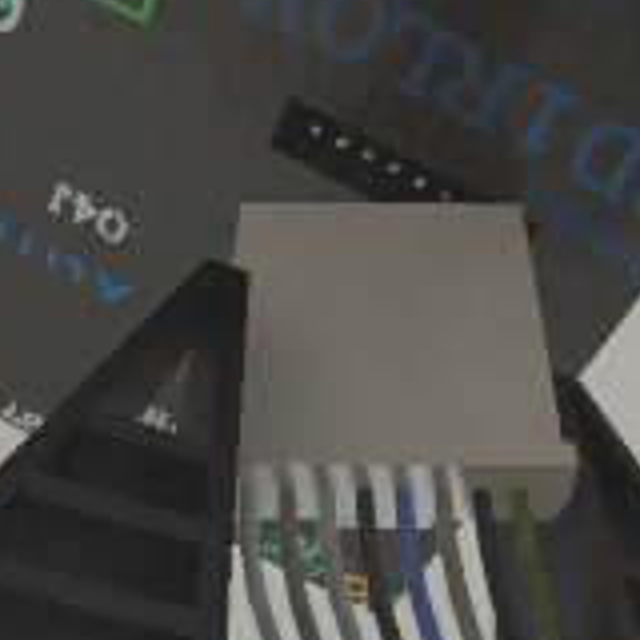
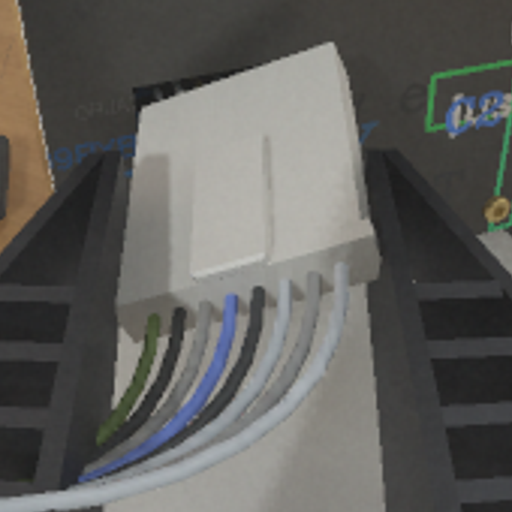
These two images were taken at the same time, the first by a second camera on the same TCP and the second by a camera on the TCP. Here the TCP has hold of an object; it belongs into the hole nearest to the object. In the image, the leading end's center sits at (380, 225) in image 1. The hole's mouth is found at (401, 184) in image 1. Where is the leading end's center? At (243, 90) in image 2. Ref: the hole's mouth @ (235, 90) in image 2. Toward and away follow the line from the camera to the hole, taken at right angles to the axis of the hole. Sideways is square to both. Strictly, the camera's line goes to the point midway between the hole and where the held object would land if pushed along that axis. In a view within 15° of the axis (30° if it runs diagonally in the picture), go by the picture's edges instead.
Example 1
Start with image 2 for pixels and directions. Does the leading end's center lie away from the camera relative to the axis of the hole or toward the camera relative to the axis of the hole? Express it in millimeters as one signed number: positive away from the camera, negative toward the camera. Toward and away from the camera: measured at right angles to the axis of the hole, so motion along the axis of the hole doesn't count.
-2.0
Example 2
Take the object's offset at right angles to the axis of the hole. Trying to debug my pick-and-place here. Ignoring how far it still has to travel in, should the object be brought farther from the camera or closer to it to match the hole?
Farther
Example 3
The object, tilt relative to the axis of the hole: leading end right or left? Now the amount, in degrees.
right, 16°
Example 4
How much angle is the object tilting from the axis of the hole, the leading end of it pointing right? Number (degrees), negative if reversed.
16
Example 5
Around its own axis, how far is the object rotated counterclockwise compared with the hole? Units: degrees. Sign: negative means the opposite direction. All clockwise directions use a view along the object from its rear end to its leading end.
21
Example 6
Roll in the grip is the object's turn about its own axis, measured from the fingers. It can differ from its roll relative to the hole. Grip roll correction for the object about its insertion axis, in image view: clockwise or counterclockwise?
clockwise
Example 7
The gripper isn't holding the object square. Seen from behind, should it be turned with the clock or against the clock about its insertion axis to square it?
It should be turned with the clock.
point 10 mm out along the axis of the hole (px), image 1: (368, 249)
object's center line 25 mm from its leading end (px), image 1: (383, 443)
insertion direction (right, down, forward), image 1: [0.31, -0.59, 0.75]
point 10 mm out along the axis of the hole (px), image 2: (260, 137)
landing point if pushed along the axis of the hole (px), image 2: (234, 74)
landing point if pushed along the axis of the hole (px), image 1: (392, 202)
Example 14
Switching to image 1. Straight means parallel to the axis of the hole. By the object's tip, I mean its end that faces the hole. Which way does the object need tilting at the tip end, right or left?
Right
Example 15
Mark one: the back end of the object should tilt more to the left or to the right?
left
